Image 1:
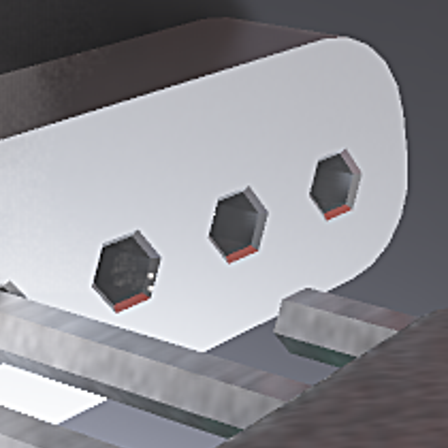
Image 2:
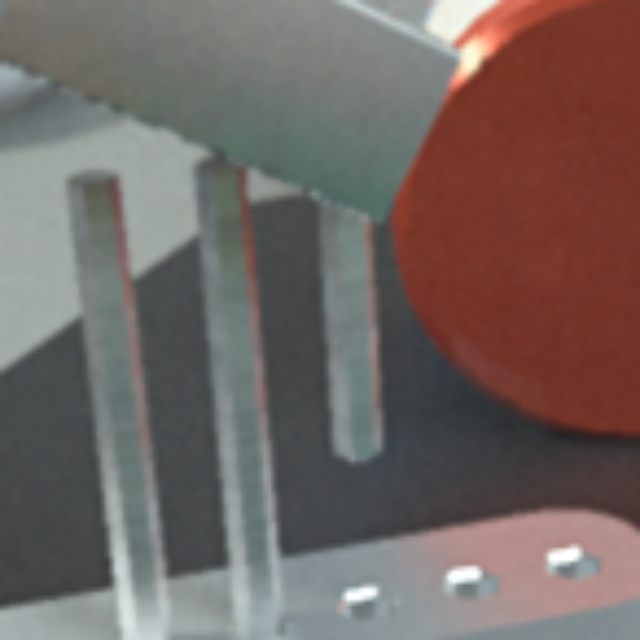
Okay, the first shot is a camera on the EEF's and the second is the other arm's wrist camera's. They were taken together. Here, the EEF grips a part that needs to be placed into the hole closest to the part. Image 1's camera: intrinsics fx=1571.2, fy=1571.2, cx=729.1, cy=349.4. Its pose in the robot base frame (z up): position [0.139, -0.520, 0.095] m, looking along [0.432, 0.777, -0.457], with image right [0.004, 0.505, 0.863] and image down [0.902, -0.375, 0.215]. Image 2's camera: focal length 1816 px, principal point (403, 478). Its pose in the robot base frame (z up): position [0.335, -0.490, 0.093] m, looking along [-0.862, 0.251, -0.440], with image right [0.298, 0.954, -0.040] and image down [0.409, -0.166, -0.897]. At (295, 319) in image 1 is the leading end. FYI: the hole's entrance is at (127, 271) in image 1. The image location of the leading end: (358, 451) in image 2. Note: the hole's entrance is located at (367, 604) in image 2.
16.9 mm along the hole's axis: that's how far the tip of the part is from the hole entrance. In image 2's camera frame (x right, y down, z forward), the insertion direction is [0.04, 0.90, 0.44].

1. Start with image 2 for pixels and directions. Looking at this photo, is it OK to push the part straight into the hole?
Yes. It's lined up and straight, so slide it straight in.
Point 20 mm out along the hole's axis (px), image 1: (328, 328)
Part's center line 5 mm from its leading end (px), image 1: (349, 334)
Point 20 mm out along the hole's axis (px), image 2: (357, 422)
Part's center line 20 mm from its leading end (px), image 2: (346, 253)
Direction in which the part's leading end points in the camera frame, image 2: [0.04, 0.90, 0.44]
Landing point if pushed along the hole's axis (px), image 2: (367, 604)
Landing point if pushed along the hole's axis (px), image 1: (126, 272)
